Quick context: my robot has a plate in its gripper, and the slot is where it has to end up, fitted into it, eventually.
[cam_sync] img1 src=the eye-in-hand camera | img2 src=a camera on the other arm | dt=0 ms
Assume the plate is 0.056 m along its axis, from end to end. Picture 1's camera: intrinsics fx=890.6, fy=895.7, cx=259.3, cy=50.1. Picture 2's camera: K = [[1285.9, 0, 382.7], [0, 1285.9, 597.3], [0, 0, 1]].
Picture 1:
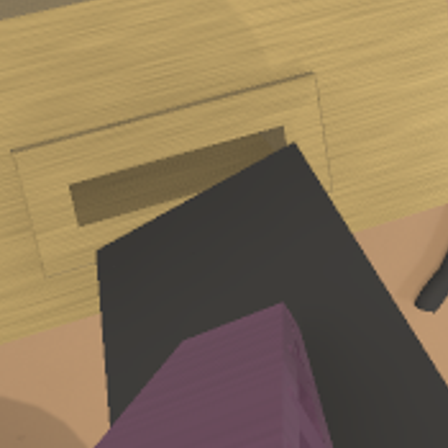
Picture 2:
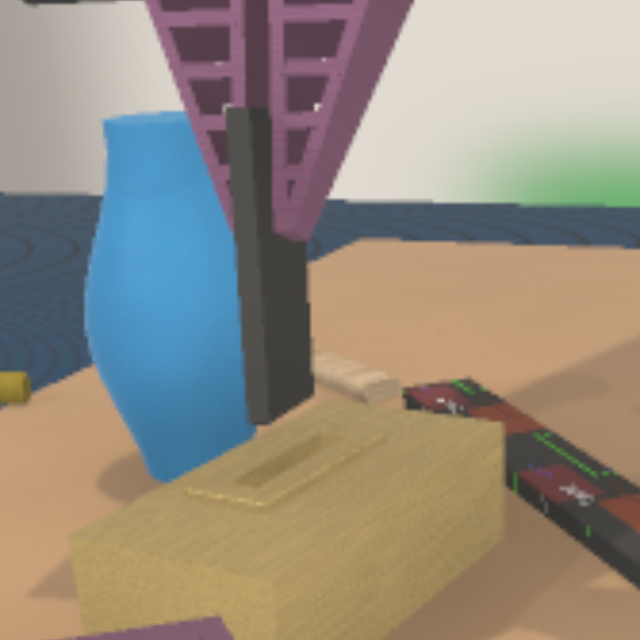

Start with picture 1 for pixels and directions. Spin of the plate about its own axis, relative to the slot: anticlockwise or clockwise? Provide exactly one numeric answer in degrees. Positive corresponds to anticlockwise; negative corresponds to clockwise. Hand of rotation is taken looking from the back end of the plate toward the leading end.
17
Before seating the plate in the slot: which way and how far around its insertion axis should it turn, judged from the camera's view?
clockwise 17°
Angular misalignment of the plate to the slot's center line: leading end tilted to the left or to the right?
right
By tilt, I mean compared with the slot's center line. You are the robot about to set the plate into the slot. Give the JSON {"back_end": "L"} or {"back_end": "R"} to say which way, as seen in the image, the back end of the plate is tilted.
{"back_end": "L"}
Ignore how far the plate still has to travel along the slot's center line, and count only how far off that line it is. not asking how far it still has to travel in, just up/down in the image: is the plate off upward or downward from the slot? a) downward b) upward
a
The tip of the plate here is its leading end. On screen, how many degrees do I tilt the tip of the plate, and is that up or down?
4°, down
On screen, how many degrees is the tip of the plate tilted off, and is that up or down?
4°, up
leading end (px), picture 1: (202,207)
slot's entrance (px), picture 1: (183,175)
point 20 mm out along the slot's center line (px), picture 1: (221,234)
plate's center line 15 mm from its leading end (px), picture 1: (222,268)
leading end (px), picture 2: (282,409)
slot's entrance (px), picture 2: (289,459)
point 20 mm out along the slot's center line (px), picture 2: (281,362)
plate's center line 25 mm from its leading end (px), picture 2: (274,280)
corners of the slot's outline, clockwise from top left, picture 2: (229,483), (319,433), (345,437), (257,488)
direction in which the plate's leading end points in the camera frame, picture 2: [0.04, 0.94, 0.33]
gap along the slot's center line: 10.4 mm
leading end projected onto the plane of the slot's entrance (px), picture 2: (286,458)
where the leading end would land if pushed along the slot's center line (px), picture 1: (184,179)
